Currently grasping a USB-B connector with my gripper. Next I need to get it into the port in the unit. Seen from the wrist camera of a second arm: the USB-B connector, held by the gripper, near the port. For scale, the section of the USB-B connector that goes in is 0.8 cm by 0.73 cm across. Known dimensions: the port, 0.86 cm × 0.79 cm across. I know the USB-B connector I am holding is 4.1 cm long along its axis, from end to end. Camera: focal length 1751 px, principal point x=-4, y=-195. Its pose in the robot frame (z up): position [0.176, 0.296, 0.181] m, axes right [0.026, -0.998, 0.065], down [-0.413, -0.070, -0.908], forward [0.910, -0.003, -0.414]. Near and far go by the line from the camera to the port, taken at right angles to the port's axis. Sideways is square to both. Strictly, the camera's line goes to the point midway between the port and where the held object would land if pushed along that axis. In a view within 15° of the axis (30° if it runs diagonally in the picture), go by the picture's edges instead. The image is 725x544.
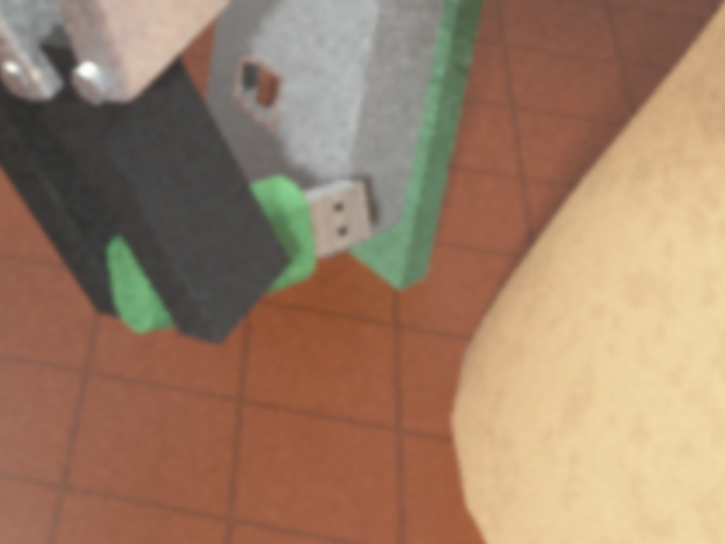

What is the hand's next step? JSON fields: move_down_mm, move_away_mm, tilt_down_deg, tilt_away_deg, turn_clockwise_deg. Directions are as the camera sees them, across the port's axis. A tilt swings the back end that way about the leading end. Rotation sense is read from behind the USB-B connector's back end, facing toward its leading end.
{"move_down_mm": -20.9, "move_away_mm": 12.7, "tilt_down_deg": 3, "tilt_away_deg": 2, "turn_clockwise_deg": 27}
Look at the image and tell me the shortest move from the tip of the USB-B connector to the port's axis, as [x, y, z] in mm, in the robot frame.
[19.2, 14.2, 5.4]
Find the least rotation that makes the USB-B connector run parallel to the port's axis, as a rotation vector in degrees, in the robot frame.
[-3, -2, 1]
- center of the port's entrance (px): x=258, y=89
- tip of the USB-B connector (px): x=350, y=206
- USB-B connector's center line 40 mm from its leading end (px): x=138, y=281
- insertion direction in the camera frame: [0.82, -0.19, 0.54]
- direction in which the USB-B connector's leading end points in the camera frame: [0.82, -0.12, 0.56]
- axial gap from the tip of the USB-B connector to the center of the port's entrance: 3 mm
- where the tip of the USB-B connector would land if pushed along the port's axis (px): x=364, y=200
